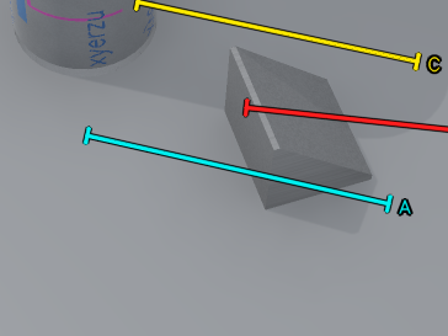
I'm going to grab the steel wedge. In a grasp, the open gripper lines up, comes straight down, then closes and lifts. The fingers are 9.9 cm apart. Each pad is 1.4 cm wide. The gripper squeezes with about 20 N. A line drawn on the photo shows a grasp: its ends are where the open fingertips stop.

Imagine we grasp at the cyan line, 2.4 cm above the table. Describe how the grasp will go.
It slips out as the fingers close.
